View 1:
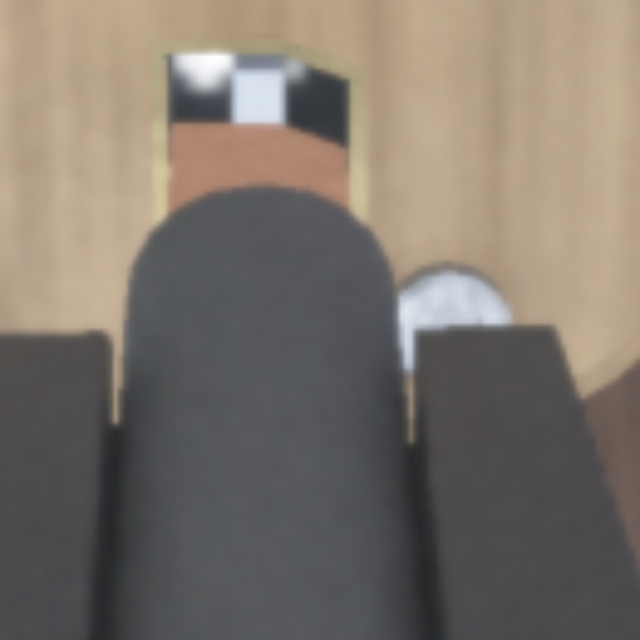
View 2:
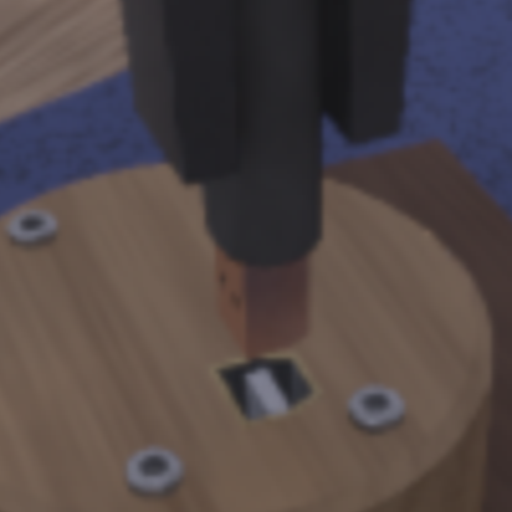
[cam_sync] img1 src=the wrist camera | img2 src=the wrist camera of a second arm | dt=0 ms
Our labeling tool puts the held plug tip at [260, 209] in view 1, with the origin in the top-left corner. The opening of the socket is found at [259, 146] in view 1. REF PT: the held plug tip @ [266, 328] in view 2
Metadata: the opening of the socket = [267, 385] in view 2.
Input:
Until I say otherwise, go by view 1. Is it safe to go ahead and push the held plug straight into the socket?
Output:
Yes. It's lined up and straight, so guide it straight in.
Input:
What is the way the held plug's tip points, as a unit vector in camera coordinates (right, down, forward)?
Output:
[0.02, -0.36, 0.93]
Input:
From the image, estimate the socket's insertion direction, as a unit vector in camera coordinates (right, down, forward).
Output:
[0.02, -0.36, 0.93]
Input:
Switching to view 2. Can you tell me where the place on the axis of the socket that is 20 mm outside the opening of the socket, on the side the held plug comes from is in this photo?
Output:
[263, 227]
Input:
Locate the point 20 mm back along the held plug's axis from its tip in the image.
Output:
[261, 162]
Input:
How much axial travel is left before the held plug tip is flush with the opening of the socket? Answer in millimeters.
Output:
7.5 mm
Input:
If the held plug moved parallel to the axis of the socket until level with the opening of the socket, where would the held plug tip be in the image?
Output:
[267, 385]
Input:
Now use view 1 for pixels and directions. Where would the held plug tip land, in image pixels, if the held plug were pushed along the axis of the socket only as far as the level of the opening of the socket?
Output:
[259, 146]
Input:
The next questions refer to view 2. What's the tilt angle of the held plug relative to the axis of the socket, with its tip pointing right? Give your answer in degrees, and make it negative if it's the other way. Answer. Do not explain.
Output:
0
